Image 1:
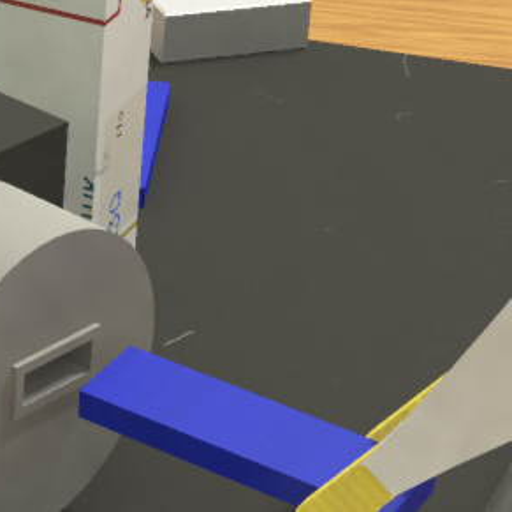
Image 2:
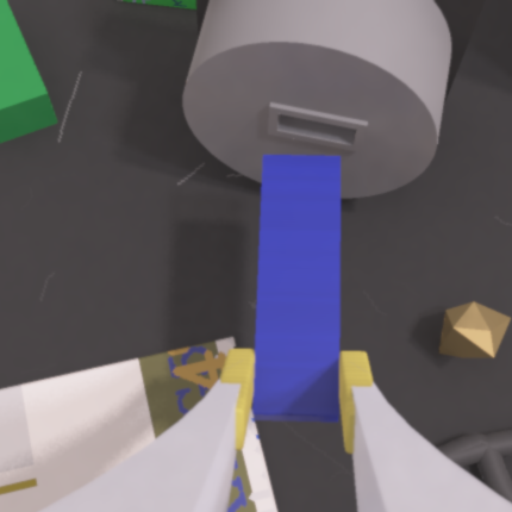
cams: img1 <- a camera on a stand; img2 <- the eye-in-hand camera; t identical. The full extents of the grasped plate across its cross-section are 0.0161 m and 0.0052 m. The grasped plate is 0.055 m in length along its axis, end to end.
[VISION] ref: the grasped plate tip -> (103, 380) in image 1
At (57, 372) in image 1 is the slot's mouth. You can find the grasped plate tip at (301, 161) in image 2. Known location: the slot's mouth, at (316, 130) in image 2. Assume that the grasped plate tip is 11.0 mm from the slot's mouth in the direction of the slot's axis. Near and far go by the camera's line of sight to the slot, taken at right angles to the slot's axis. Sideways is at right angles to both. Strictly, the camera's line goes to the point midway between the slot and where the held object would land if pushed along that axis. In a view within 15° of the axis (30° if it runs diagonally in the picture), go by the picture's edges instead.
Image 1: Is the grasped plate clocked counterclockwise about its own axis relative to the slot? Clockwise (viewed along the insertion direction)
Yes
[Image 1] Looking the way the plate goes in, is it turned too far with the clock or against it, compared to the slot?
Against it
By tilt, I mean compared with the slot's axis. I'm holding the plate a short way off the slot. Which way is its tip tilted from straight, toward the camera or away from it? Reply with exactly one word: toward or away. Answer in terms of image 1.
toward
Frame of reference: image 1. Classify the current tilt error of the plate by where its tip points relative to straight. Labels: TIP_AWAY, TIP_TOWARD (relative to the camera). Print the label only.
TIP_TOWARD
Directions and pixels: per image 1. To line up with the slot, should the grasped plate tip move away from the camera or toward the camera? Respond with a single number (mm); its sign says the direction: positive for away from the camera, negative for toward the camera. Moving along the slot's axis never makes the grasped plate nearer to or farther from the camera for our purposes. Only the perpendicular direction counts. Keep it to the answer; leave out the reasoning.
3.7
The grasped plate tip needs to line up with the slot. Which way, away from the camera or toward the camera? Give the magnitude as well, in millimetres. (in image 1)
Away, 3.7 mm
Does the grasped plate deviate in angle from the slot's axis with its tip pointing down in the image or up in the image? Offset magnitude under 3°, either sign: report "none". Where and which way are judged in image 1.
Down
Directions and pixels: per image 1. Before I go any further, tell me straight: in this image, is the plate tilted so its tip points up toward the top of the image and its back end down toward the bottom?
No
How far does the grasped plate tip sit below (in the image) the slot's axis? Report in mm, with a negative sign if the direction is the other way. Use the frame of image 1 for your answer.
-2.4
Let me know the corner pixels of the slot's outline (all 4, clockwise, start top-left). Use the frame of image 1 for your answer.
(24, 374), (92, 339), (90, 371), (22, 407)
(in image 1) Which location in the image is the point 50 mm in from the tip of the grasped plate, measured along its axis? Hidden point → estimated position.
(382, 492)
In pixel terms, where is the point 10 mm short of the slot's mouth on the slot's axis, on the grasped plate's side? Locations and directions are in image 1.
(103, 396)
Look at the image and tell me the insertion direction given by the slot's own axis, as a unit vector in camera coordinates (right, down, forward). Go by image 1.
[-0.66, -0.31, 0.69]
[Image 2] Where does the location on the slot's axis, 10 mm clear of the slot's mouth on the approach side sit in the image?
(307, 168)
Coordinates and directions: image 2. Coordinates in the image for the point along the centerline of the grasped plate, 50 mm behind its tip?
(296, 392)
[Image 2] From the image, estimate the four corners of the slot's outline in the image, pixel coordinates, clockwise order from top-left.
(278, 113), (356, 129), (352, 145), (277, 130)
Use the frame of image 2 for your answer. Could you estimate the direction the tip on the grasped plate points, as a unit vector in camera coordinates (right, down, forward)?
[0.03, -0.95, 0.32]
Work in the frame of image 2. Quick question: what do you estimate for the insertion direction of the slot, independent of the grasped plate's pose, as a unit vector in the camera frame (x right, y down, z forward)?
[0.19, -0.92, 0.34]
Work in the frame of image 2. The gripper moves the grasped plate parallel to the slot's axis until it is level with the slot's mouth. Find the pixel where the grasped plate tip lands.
(311, 117)
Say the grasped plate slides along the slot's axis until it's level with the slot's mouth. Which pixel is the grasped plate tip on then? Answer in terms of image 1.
(53, 354)
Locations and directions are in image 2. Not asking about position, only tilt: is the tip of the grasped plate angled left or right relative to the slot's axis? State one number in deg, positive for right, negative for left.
-10
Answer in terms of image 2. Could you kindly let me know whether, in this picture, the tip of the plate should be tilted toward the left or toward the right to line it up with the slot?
The tip should be tilted toward the right.
